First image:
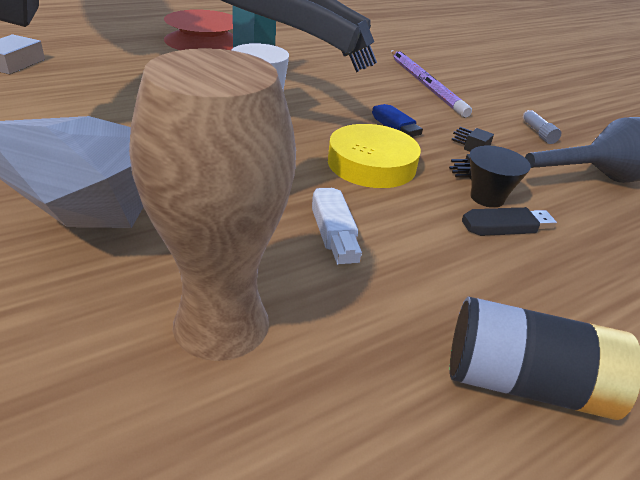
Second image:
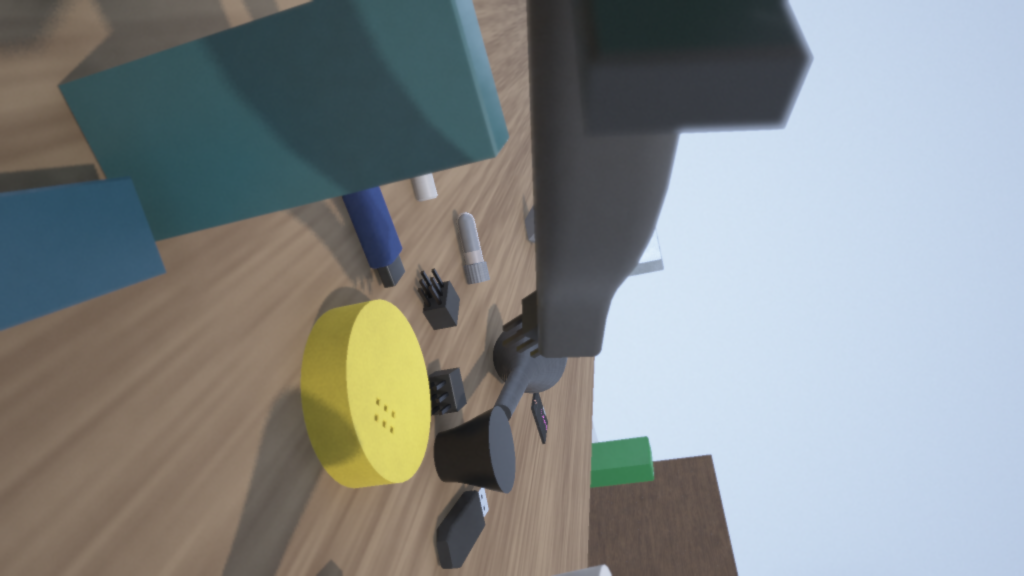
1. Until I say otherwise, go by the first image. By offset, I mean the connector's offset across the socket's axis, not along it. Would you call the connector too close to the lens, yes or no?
No
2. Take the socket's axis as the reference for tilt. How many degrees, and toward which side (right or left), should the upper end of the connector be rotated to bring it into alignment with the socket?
31.7° to the right
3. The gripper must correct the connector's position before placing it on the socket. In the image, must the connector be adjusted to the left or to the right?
To the right
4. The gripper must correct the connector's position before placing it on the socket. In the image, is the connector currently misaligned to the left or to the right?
To the left
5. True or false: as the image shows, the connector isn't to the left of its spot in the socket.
False
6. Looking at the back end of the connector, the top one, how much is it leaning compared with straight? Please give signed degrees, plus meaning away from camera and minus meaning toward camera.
+11.6°
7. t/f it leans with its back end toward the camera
false
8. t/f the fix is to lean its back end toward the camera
true
